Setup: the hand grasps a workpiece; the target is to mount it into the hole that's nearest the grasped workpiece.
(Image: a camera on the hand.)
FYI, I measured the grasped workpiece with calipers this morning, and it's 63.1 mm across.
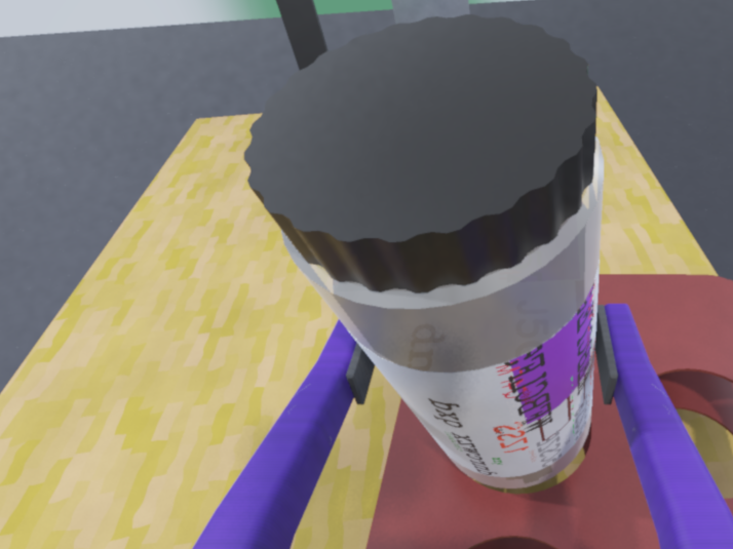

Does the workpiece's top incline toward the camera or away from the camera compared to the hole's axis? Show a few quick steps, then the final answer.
Leading end at (513, 411)
50 mm back along its center line: (495, 353)
If it were straight, that would be at (509, 330)
The difference has a component of 21.0 px toward the camera
At about 2.29 px/mm, that's 21.0 / 2.29 = 9.2 mm
Its top leans asin(9.2 / 50) = 11° that way, so its leading end points away from the camera
Answer: toward
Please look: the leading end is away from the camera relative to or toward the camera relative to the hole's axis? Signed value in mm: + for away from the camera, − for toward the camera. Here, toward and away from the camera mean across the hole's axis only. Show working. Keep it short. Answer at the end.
Leading end at (513, 411), hole at (519, 423)
Gap along the axis ≈ 18.6 mm
Pushed straight in, it lands at (515, 434)
Its miss has a component of 10.4 px toward the camera
Scale that way ≈ 1.97 px/mm
Offset = 10.4 / 1.97 = 5.3 mm
Answer: -5.3
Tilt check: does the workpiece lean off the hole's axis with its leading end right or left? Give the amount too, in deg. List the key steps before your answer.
Leading end at (513, 411)
50 mm back along its center line: (495, 353)
If it were straight, that would be at (509, 330)
The difference has a component of 14.3 px left
At about 3.03 px/mm, that's 14.3 / 3.03 = 4.7 mm
Its top leans asin(4.7 / 50) = 5° that way, so its leading end points right
Answer: right, 5°
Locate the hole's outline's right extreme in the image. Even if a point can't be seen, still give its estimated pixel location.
(591, 420)
